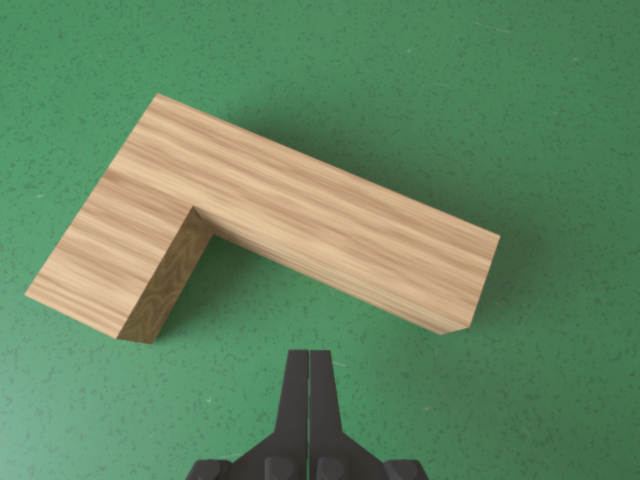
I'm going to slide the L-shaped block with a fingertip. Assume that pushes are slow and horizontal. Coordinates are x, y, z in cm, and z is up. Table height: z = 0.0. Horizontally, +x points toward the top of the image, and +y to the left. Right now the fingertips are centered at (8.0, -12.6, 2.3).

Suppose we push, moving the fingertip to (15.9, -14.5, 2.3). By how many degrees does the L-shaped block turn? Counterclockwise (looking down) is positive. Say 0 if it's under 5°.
48

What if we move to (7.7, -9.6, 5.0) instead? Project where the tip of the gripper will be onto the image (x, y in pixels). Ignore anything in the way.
(175, 377)

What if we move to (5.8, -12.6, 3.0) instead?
(308, 452)

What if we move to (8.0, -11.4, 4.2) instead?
(260, 365)

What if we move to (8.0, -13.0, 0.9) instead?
(321, 366)
